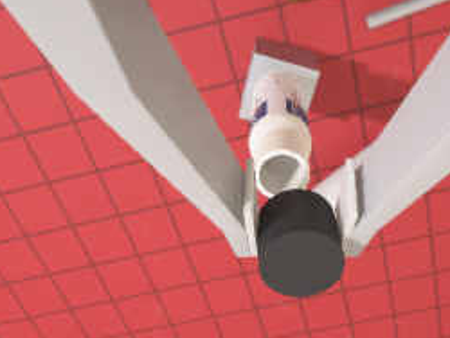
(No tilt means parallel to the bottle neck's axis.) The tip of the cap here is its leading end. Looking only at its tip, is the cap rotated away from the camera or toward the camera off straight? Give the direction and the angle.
Toward the camera, 4.8°
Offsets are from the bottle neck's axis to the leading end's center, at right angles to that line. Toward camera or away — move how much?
3.5 mm toward the camera.
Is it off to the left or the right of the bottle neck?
right
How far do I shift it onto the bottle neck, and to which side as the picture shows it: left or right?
3.8 mm to the left
